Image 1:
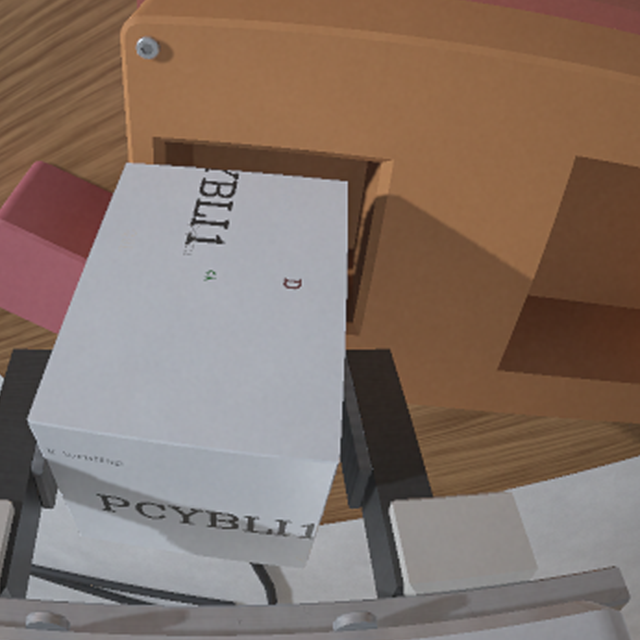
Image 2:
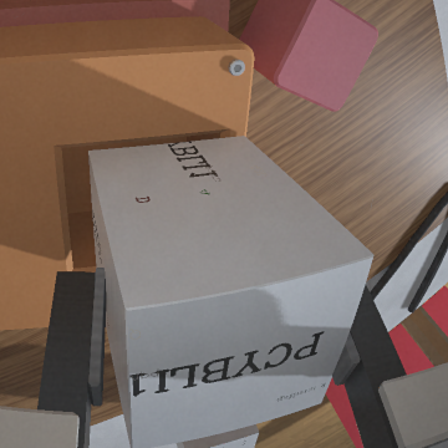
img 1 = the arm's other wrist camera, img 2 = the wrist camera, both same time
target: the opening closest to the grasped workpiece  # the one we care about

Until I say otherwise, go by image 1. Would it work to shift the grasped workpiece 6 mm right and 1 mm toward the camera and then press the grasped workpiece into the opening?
Not yet. Swing the grasped workpiece's tail end 6° toward the camera, pivoting on its leading end. Then make that move, and push it straight in.

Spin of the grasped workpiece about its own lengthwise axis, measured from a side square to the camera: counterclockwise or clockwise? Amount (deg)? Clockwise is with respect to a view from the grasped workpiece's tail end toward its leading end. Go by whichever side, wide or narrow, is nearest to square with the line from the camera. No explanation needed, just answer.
counterclockwise, 7°
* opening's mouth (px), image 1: [266, 244]
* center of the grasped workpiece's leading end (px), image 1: [234, 250]
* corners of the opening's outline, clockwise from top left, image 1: [162, 146], [382, 167], [352, 328], [170, 307]
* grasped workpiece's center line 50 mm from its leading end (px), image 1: [191, 474]
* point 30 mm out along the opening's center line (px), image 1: [246, 349]
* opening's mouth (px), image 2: [144, 210]
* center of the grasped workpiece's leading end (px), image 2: [168, 212]
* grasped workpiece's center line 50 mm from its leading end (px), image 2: [235, 348]
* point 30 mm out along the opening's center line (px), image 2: [173, 290]
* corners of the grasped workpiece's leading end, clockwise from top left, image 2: [88, 150], [244, 135], [233, 260], [97, 280]
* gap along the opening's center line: 3 mm
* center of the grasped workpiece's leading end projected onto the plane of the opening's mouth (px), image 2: [166, 206]
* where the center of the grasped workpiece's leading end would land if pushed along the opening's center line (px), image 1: [236, 242]
